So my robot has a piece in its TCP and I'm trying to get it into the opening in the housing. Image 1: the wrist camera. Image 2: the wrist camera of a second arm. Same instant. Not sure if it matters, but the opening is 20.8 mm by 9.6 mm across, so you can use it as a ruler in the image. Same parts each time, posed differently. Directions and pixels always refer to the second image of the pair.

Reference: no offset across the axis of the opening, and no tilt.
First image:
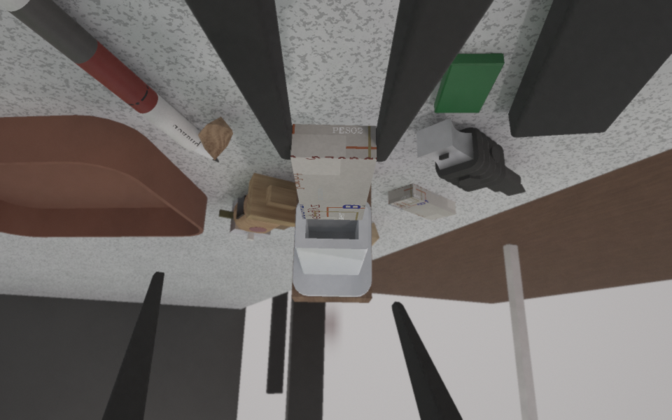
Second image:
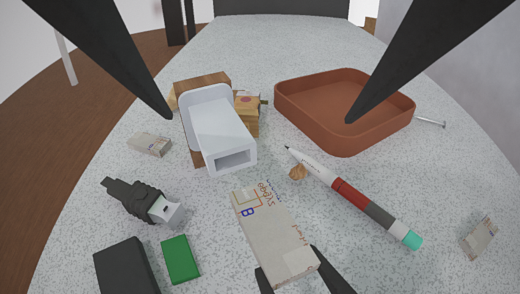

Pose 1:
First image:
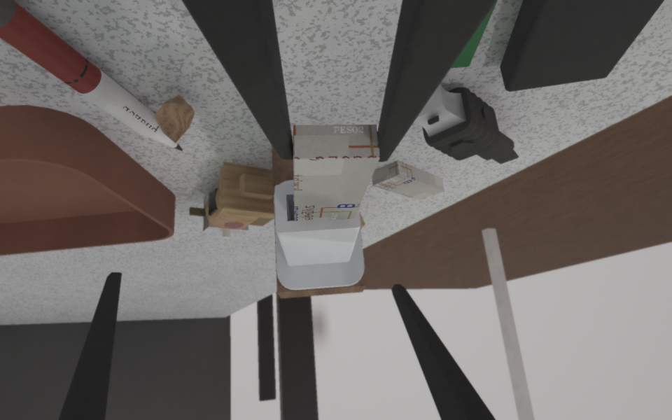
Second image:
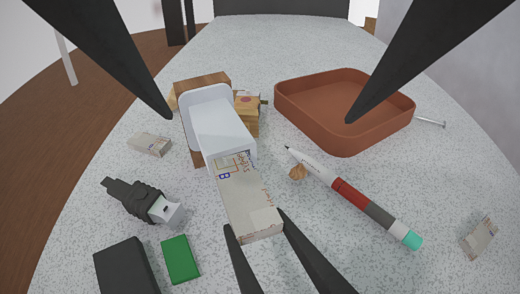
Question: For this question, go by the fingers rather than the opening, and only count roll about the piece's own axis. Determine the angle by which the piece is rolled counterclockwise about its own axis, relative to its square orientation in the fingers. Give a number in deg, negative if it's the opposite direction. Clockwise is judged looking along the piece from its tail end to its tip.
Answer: 5
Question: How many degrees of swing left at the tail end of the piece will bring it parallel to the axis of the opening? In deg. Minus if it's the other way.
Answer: -3
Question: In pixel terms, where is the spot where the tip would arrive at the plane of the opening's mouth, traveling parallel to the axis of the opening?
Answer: (229, 160)
